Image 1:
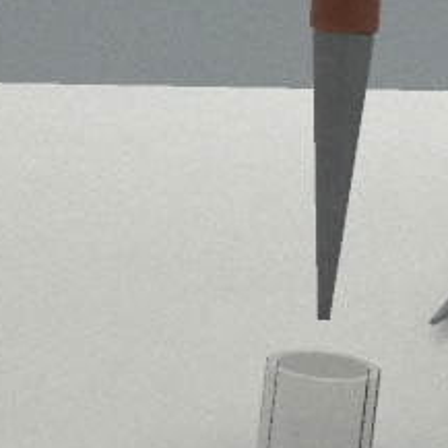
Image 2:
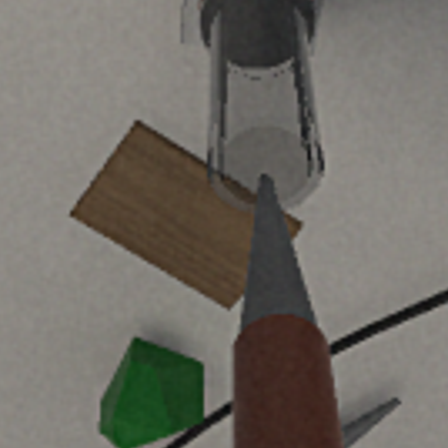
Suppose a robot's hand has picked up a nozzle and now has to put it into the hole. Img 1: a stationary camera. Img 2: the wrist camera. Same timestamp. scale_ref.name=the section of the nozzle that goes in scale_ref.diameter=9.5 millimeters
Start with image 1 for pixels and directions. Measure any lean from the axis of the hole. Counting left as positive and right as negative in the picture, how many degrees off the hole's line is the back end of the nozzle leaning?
3°
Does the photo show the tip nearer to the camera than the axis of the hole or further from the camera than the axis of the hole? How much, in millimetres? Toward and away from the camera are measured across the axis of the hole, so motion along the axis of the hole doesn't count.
further, 1.8 mm
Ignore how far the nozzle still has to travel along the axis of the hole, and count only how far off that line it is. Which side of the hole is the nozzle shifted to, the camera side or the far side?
The far side, 1.8 mm.
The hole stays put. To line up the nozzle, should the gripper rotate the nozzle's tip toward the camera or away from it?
Rotate the tip 7° away from the camera.
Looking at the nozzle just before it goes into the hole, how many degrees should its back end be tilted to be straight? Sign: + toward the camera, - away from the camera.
+7°
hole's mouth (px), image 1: (323, 365)
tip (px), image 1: (323, 319)
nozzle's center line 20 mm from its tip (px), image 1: (332, 189)
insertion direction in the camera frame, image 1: [-0.12, 0.98, 0.13]
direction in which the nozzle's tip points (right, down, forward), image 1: [-0.07, 1.00, 0.01]
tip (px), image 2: (265, 179)
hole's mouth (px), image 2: (265, 166)
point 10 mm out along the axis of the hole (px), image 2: (267, 203)
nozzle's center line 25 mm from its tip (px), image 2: (273, 265)
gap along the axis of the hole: 6.7 mm
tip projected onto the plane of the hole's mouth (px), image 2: (264, 155)
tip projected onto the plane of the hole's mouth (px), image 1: (318, 361)
